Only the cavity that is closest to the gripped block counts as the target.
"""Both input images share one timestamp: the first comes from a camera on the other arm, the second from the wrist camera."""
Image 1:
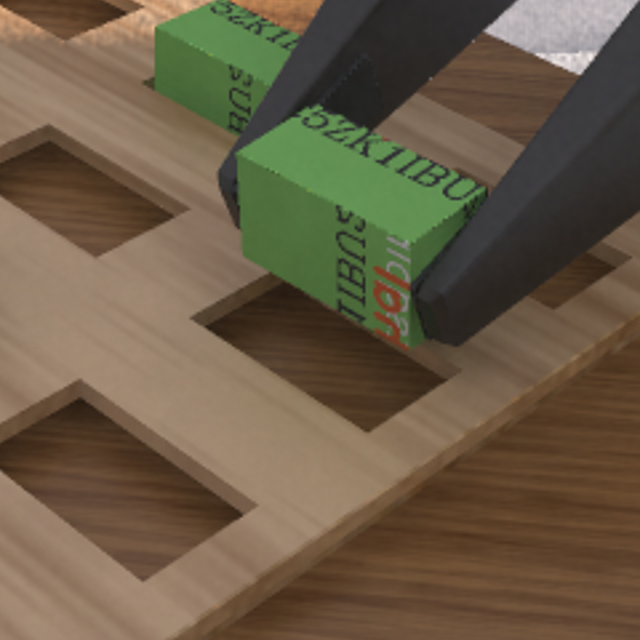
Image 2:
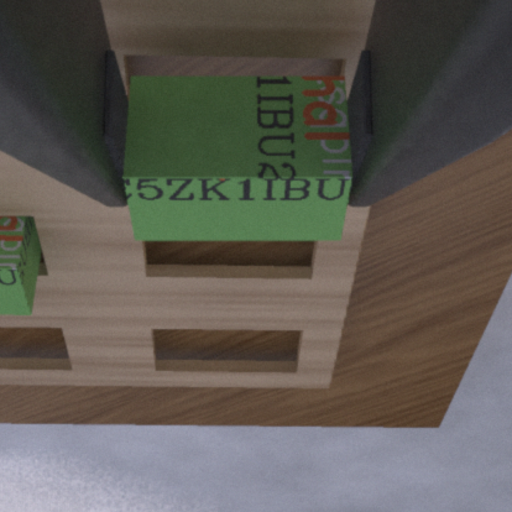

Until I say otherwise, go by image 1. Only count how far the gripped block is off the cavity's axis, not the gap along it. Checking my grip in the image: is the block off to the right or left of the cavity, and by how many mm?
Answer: Right, 5 mm
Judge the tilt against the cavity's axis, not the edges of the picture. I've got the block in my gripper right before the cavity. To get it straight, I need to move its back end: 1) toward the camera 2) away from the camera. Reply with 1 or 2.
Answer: 2
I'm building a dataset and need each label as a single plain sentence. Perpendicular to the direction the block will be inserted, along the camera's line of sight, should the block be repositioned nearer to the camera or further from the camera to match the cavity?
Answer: It should be repositioned nearer to the camera.
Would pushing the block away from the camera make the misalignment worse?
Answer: Yes
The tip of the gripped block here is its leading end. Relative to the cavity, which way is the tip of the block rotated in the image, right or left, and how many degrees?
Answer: Right, 3.3 degrees
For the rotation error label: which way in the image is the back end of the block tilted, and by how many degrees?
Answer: Left, 3.3°
